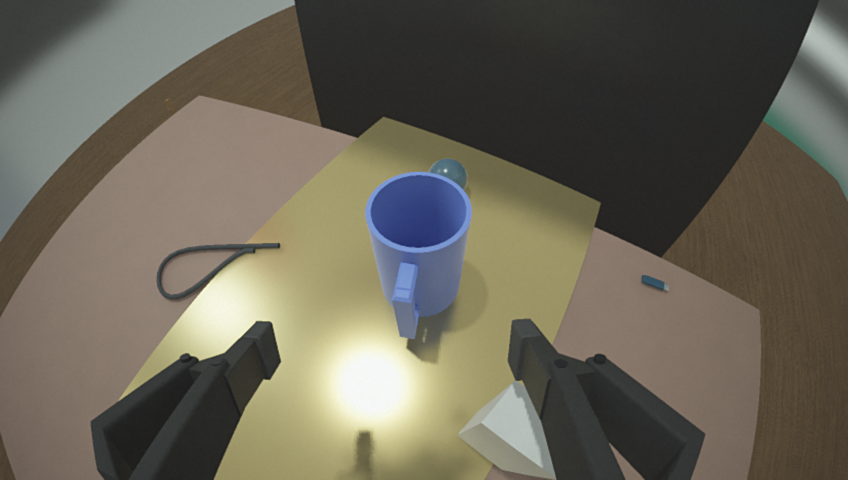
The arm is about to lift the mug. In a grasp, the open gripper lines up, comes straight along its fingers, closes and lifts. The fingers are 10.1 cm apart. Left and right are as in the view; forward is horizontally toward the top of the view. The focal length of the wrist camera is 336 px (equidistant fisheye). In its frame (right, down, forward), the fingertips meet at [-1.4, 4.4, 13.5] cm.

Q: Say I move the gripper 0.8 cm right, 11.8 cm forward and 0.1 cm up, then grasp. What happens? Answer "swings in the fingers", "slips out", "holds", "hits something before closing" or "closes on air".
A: closes on air

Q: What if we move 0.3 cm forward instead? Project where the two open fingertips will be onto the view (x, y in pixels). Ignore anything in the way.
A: [278, 337] and [508, 335]

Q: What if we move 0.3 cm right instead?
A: [283, 343] and [516, 341]

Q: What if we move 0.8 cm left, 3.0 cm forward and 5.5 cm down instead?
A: [307, 325] and [471, 324]

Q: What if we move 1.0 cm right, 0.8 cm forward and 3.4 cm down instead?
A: [321, 350] and [512, 347]
